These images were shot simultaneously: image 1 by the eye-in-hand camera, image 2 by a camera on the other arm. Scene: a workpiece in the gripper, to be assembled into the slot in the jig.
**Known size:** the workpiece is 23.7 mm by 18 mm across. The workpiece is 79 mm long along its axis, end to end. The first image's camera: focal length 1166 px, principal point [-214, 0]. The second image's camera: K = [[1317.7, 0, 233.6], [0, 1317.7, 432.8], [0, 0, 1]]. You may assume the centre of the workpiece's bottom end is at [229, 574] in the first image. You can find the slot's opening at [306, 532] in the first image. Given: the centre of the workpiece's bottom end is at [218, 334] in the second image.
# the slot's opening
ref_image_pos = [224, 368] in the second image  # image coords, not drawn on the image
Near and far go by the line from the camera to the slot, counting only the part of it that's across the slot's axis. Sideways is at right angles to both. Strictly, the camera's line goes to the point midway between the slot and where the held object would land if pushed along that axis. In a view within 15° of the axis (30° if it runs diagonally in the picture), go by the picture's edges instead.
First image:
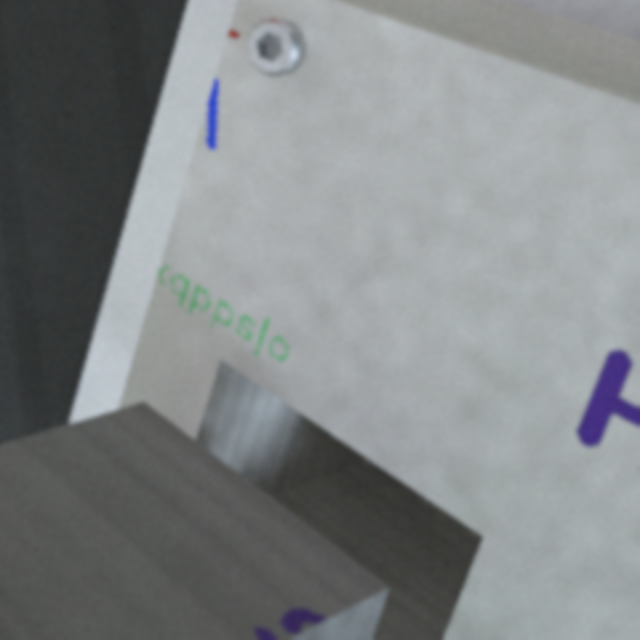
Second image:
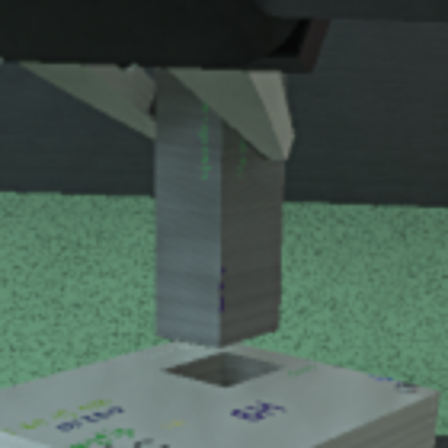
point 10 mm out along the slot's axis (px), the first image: [233, 560]
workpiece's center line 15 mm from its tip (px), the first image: [105, 629]
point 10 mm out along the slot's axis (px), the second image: [227, 326]
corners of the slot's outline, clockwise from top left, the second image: [159, 370], [223, 351], [288, 367], [226, 388]
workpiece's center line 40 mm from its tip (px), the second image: [220, 156]
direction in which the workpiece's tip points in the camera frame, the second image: [-0.02, 0.96, 0.30]
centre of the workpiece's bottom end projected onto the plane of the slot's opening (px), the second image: [216, 364]
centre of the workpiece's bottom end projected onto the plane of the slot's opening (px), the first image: [282, 553]
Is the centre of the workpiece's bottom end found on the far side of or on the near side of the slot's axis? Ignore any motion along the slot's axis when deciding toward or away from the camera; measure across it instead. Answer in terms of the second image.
far side
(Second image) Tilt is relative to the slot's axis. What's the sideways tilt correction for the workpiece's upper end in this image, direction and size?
Right, 2.3°
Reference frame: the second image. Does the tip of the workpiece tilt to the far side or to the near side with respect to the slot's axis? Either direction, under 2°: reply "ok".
ok
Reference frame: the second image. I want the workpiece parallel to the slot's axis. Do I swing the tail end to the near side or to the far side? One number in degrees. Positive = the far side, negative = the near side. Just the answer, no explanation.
-1.5
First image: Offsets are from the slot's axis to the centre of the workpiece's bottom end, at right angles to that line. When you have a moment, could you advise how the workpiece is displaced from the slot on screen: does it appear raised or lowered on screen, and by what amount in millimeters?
Lowered, 0.8 mm
